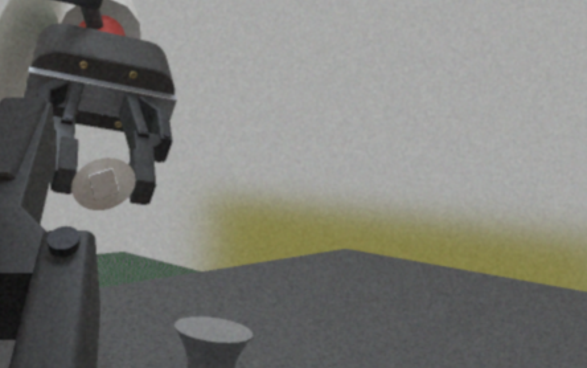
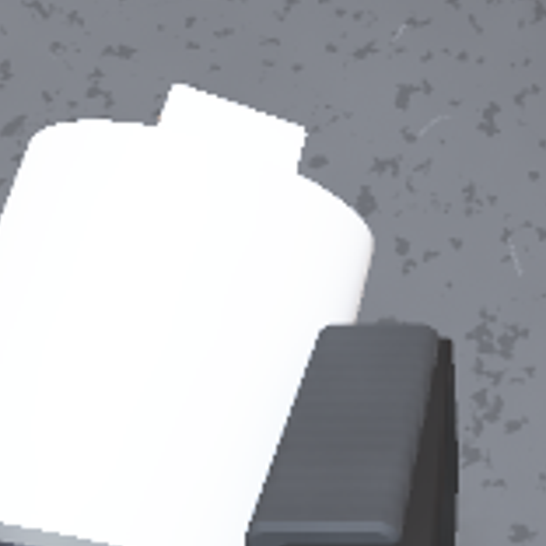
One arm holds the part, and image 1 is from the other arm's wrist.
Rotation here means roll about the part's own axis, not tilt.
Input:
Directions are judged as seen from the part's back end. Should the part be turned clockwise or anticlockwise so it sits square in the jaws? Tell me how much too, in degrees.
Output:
26° anticlockwise
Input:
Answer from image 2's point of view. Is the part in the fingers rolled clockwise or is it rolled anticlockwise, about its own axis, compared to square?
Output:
Clockwise
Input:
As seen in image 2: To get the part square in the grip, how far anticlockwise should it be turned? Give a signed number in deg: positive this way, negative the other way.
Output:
26
